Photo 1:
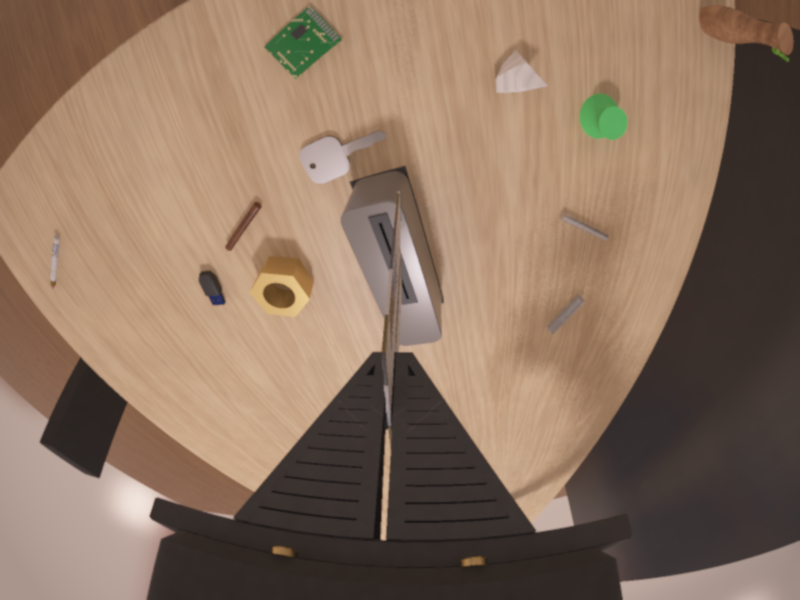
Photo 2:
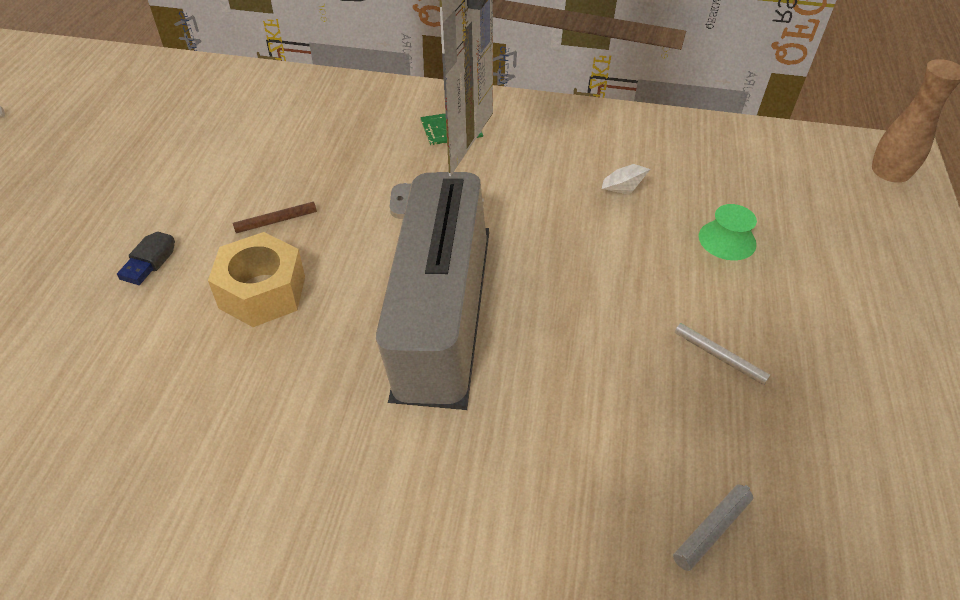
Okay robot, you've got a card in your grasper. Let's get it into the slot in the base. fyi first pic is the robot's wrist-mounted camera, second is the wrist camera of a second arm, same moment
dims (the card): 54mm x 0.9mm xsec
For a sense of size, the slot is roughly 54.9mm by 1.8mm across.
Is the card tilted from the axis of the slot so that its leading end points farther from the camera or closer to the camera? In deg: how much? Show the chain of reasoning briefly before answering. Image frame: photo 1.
Leading end at (399, 247)
50 mm back along its center line: (394, 326)
If it were straight, that would be at (388, 334)
The difference has a component of 8.4 px closer to the camera
At about 1.96 px/mm, that's 8.4 / 1.96 = 4.3 mm
Its tail end leans asin(4.3 / 50) = 5° that way, so its leading end points farther from the camera
Answer: farther, 5°
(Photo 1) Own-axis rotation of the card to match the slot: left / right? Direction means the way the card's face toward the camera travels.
left
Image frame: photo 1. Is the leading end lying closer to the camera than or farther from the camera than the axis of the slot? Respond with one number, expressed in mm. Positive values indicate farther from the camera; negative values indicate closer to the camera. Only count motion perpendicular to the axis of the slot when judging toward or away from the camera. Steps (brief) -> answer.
Photo 1: leading end at (399, 247), slot at (395, 264)
Photo 2: leading end at (472, 143), slot at (445, 222)
Let g be the gap along the axis, d the offset away from photo 1's camera, and s the offset to the right in photo 1
s ≈ 1.1 mm
In photo 1 it looks -7.4 mm out along the axis: 0.62 g + 0.79 d = -7.4
In photo 2 it looks 33.6 mm out along the axis: 0.74 g - 0.54 d - 0.39 s = 33.6
Solving: g = 24.9 mm, d = -28.9 mm
Answer: -28.9
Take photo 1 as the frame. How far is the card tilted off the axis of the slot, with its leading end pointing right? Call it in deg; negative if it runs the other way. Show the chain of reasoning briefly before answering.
Leading end at (399, 247)
50 mm back along its center line: (394, 326)
If it were straight, that would be at (388, 334)
The difference has a component of 5.0 px right
At about 3.01 px/mm, that's 5.0 / 3.01 = 1.7 mm
Its tail end leans asin(1.7 / 50) = 2° that way, so its leading end points left
Answer: -2
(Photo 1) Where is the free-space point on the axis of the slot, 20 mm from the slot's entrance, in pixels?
(391, 288)
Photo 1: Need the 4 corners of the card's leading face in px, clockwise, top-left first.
(397, 194), (399, 194), (401, 293), (399, 293)
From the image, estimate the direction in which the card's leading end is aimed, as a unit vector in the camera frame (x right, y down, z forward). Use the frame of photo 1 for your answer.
[0.02, -0.64, 0.77]
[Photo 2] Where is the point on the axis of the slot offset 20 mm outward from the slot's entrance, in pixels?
(439, 189)
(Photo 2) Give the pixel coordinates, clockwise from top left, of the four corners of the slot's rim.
(450, 184), (453, 184), (439, 264), (435, 264)
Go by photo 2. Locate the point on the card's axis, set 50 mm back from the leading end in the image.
(469, 38)
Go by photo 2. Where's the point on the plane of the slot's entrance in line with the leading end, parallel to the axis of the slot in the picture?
(476, 185)
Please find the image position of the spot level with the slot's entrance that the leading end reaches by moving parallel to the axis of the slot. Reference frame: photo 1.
(403, 219)
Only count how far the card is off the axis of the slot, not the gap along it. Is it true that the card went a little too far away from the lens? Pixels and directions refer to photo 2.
Yes
